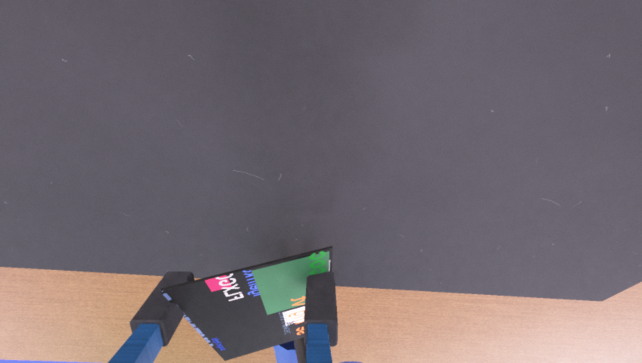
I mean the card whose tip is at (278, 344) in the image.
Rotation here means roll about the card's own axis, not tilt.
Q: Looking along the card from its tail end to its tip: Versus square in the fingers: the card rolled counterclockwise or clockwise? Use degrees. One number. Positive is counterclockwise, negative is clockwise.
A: 16

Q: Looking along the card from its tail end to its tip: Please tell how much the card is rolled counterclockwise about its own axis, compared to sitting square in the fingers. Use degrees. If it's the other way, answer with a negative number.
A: 16

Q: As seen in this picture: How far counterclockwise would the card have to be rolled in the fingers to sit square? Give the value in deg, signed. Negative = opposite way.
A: -16

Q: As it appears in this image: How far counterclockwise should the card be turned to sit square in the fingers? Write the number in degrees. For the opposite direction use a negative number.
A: -16
